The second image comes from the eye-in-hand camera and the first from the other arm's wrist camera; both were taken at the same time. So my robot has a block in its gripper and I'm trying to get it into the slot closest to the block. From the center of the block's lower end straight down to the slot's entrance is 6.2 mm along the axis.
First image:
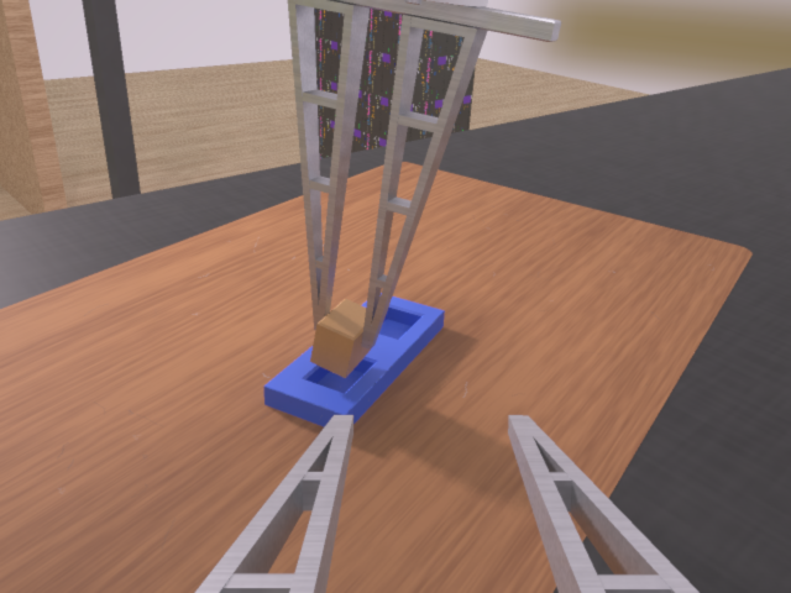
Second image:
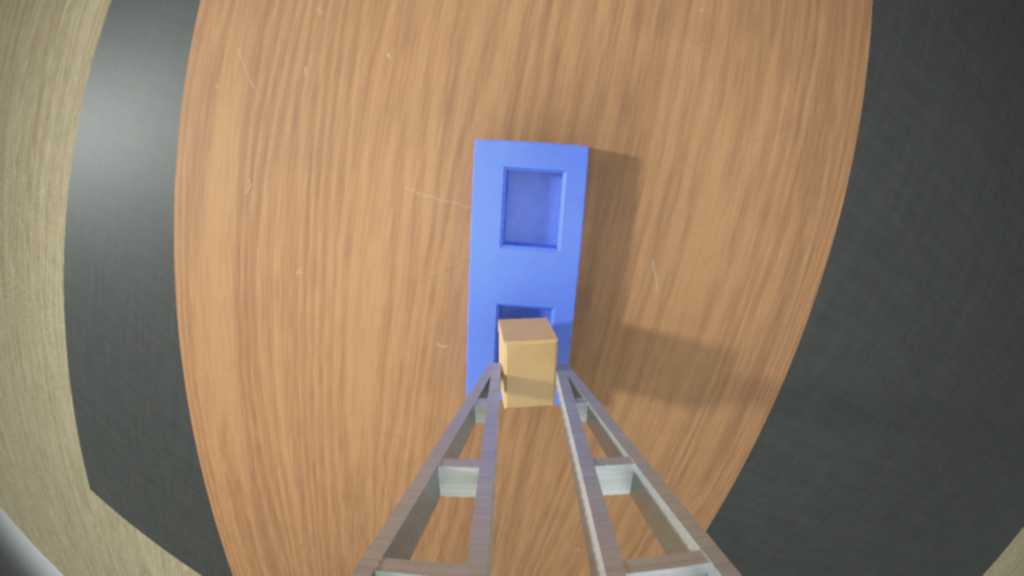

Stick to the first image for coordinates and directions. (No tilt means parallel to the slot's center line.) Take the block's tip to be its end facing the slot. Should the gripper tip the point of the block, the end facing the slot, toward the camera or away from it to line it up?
Toward the camera

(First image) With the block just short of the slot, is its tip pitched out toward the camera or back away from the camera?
Back away from the camera

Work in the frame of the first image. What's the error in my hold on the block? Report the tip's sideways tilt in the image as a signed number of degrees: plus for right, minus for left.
-9.4°

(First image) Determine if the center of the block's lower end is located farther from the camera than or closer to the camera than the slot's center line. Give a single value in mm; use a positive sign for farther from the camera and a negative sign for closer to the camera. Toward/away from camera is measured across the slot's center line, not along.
0

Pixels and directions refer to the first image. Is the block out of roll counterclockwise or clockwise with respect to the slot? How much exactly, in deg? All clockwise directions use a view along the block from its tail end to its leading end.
3.4 degrees counterclockwise

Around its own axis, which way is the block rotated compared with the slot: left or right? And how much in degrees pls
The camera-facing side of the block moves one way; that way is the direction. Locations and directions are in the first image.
3.4 degrees right
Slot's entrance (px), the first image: [340, 369]
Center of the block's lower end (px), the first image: [340, 357]
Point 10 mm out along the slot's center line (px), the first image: [340, 349]
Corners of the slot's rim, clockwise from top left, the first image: [304, 378], [337, 349], [374, 361], [344, 391]
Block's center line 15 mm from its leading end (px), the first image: [347, 328]
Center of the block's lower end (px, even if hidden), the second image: [522, 349]
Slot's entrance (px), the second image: [523, 342]
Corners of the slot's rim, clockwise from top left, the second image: [499, 306], [552, 310], [545, 375], [496, 371]
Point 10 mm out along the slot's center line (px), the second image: [521, 353]
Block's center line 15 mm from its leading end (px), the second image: [528, 368]
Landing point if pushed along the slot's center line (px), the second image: [523, 342]
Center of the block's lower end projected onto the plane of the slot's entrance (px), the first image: [340, 369]
